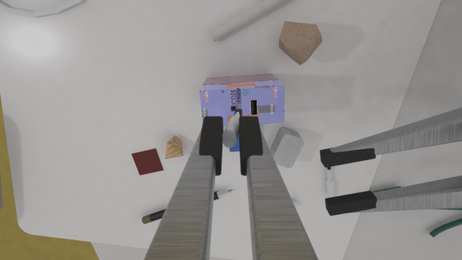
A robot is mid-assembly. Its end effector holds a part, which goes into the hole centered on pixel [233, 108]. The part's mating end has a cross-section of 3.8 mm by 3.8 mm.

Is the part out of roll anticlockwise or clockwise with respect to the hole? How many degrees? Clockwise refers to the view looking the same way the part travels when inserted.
Unclear from this view: probably between 15° clockwise and 36° anticlockwise. I'd look again from closer, or from another side.

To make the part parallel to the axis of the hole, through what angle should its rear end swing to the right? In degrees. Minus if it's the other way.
7

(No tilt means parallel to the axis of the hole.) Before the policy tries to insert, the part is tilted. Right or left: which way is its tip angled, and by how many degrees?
Right, 7 degrees

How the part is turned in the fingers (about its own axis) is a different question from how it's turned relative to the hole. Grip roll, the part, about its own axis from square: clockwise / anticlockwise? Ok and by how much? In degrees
Unclear from this view: somewhere between 6° clockwise and 45° anticlockwise. A closer look or another angle would help.

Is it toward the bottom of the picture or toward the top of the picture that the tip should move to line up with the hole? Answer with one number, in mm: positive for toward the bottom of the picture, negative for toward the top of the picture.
8.7
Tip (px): (239, 111)
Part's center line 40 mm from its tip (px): (231, 132)
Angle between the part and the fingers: 14°
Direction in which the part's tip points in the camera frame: [0.13, -0.33, 0.94]

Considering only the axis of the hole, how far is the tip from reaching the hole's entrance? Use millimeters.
Unclear when looking along the axis: probably 26 to 49 mm. A look from the side would help.
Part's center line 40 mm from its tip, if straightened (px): (241, 132)
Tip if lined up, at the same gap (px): (234, 124)
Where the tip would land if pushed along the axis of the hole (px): (237, 98)
